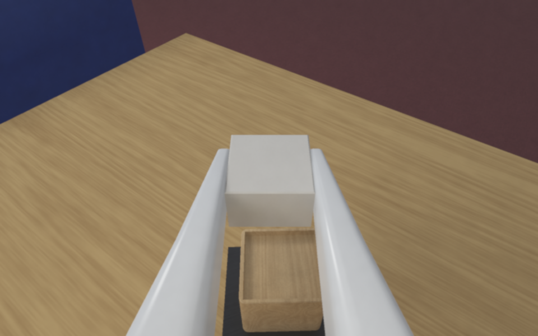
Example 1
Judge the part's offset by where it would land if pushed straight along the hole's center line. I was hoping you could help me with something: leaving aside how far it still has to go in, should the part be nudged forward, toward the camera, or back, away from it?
forward
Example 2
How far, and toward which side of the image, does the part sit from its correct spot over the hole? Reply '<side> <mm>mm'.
left 6mm
